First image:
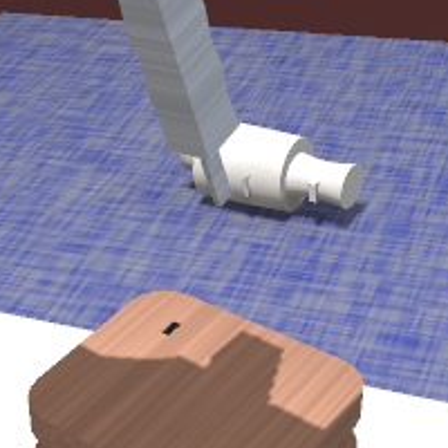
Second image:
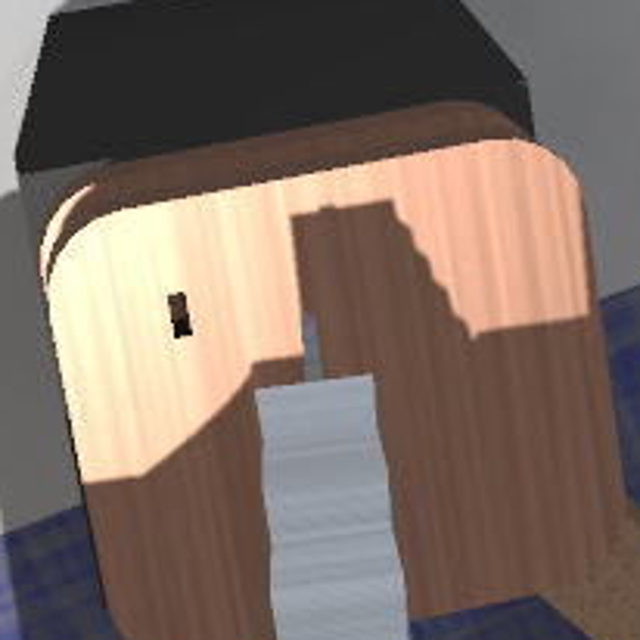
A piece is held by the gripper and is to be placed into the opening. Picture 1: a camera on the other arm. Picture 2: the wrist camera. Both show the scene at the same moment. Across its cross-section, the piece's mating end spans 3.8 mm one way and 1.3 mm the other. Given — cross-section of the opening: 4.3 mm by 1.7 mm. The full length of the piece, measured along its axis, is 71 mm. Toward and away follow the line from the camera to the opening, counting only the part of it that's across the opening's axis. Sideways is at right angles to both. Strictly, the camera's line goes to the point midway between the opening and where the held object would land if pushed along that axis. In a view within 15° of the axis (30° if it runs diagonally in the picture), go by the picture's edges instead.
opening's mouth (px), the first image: (171, 328)
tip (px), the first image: (223, 199)
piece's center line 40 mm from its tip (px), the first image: (165, 17)
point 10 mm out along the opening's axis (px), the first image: (170, 287)
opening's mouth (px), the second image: (179, 315)
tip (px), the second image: (309, 334)
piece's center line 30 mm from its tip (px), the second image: (335, 556)
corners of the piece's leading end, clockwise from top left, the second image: (299, 315), (314, 313), (320, 353), (304, 355)
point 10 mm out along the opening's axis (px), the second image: (190, 343)
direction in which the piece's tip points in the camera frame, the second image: [-0.07, -0.50, 0.86]
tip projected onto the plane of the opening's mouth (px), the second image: (261, 249)
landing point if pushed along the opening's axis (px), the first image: (221, 331)

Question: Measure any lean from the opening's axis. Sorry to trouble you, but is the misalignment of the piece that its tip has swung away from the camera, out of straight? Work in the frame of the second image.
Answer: No

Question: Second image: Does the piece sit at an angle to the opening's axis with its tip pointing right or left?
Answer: right

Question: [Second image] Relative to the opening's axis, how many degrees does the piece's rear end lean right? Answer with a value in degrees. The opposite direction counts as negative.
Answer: -11

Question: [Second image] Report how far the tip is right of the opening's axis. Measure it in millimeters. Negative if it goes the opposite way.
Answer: 9.4

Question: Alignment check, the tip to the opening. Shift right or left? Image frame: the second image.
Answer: left

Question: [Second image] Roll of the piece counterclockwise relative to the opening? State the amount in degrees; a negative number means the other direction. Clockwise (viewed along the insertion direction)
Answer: -1

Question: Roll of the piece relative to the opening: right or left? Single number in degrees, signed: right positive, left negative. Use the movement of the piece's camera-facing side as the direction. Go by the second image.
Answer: 1

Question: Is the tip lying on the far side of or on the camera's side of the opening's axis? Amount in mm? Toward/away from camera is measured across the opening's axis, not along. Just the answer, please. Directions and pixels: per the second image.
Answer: camera's side, 2.4 mm

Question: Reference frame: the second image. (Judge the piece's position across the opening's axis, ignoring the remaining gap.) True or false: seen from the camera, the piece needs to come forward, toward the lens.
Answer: False
